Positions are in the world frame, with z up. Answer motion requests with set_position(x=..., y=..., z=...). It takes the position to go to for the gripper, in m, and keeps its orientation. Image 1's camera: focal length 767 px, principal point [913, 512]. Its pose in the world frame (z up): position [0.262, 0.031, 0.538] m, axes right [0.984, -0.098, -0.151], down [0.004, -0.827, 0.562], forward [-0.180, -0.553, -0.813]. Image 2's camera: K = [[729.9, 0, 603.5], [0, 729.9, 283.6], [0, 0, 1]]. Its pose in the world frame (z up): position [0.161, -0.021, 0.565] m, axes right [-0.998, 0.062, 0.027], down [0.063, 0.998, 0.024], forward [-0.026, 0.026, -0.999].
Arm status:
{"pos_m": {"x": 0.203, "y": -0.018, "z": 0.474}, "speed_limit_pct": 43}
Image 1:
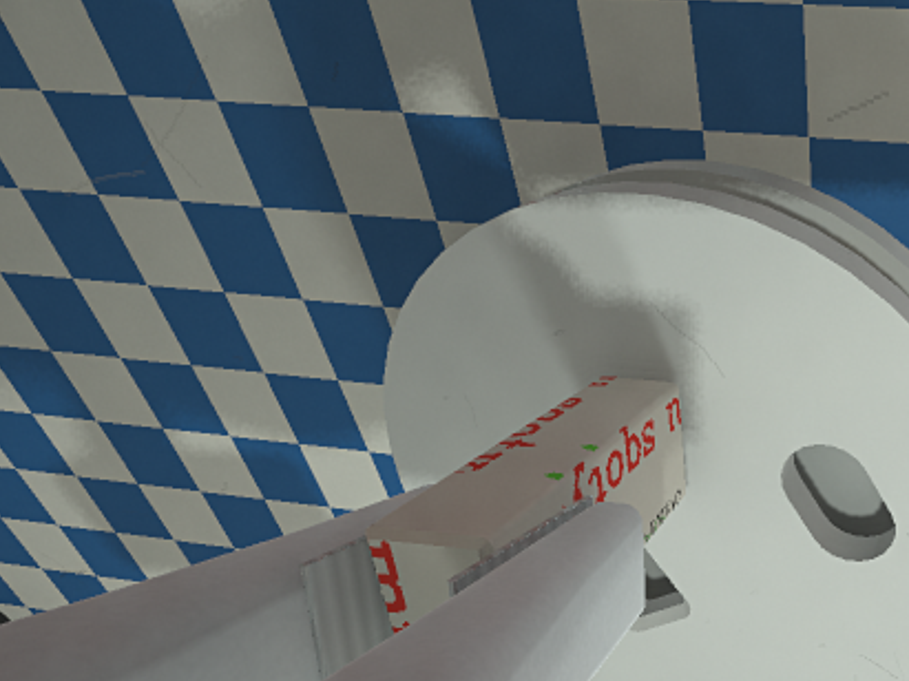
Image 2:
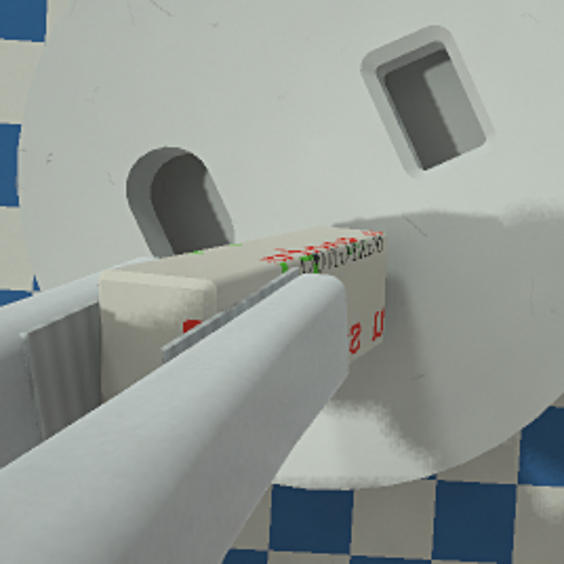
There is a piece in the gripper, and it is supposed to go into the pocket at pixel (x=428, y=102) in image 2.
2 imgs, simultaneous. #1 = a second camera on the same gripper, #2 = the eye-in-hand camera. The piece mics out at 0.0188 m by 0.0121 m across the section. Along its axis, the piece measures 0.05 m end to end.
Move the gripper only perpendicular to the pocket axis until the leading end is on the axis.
set_position(x=0.189, y=-0.048, z=0.474)
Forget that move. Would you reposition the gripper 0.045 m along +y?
set_position(x=0.203, y=0.027, z=0.474)
